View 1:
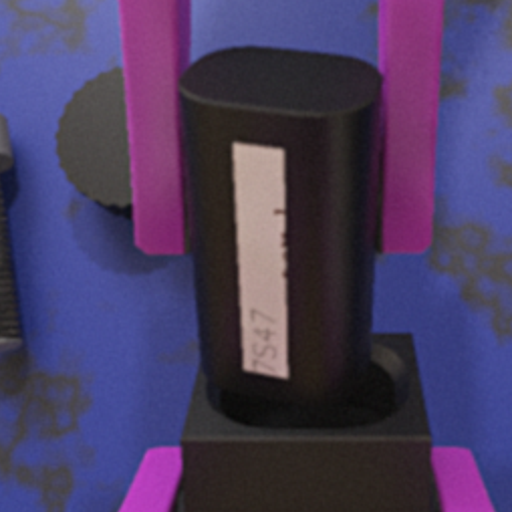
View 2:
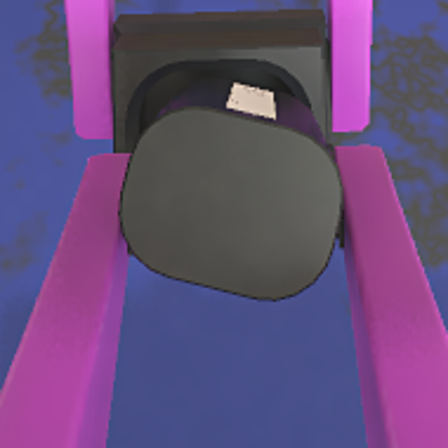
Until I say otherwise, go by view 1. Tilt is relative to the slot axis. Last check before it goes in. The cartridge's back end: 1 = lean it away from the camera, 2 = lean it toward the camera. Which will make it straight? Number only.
1

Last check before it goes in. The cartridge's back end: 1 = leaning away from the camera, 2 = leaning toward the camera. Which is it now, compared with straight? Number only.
2

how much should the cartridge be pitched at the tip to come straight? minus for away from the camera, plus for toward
+10°

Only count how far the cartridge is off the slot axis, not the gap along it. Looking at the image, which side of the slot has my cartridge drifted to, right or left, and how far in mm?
Left, 3.2 mm

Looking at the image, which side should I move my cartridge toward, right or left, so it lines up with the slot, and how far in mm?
Right, 3.2 mm

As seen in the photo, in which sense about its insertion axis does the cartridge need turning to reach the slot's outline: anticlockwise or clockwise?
anticlockwise

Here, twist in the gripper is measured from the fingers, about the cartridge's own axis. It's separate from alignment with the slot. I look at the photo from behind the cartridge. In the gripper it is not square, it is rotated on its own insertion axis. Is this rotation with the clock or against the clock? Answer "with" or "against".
with

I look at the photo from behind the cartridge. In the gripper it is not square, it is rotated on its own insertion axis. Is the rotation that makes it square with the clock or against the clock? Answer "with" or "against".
against

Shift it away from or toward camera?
Toward

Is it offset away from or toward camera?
Away
